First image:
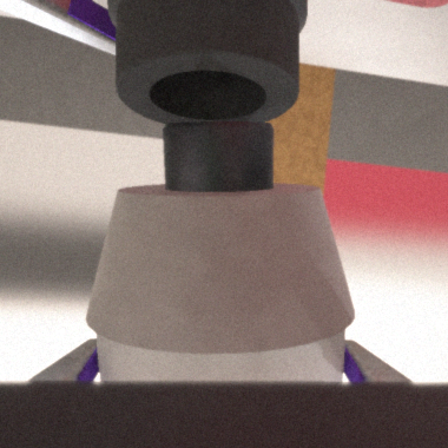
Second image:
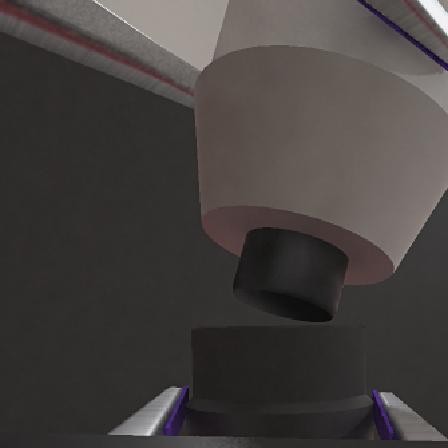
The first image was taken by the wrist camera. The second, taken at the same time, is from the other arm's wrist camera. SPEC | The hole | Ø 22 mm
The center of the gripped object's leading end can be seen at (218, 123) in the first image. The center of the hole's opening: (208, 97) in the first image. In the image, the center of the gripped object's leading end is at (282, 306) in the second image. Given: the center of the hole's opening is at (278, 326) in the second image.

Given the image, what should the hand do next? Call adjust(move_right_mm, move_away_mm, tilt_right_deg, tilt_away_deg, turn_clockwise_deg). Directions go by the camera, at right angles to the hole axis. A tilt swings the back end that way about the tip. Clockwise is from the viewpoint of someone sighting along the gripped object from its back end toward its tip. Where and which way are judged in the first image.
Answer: adjust(-1.9, -2.1, -1, -18, 0)

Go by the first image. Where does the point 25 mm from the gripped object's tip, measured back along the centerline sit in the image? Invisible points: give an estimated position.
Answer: (220, 253)

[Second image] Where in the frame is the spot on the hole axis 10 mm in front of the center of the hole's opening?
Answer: (278, 275)

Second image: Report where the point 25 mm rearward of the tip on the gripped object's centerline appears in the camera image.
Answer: (312, 189)

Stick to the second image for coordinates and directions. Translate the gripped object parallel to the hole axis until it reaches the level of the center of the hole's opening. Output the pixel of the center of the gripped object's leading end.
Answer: (283, 326)

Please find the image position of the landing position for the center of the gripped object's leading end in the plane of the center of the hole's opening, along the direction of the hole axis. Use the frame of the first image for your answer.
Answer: (218, 102)

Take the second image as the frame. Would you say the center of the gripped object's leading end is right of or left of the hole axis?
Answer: Right

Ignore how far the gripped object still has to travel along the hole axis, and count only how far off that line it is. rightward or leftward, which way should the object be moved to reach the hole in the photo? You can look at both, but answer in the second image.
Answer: leftward
